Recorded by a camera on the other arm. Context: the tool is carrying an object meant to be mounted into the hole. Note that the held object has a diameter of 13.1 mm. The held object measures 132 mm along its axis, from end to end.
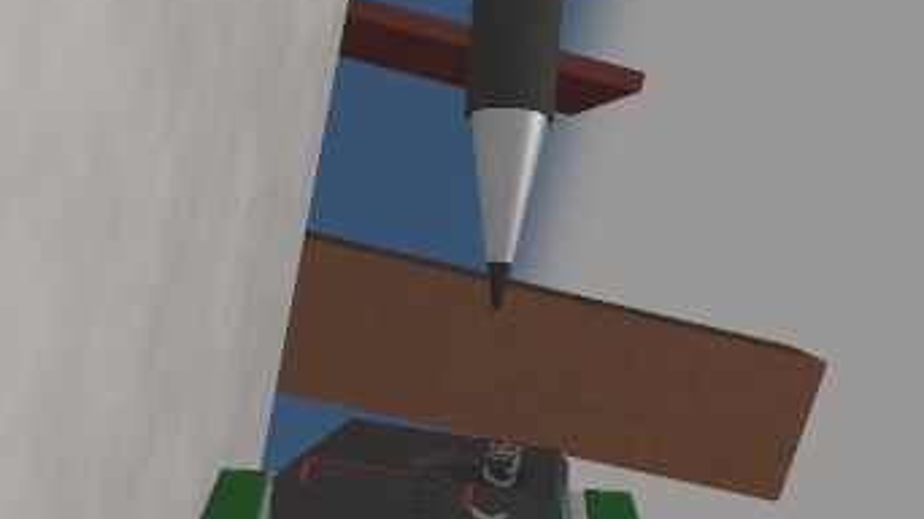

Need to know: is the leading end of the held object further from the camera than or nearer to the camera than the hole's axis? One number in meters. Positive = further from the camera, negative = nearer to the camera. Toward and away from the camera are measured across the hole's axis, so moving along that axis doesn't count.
0.0245
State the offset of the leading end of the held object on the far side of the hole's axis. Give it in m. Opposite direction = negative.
0.0245
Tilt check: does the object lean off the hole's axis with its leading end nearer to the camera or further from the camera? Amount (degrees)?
7 degrees nearer
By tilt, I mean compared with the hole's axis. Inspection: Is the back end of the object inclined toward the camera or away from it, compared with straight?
The back end is inclined 7° away from the camera.
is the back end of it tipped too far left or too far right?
left
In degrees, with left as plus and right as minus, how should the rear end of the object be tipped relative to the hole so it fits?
-4°
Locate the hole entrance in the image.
(473, 468)
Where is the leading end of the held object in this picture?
(495, 310)
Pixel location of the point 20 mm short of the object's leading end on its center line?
(505, 173)
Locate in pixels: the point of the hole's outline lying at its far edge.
(475, 457)
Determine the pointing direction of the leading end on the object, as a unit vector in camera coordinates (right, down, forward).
[-0.06, 0.99, 0.11]
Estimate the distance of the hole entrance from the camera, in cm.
12.1 cm
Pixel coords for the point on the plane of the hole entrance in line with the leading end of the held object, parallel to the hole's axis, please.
(478, 433)
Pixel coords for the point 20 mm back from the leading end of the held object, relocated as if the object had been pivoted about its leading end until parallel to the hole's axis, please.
(515, 172)
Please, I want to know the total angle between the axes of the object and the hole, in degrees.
8
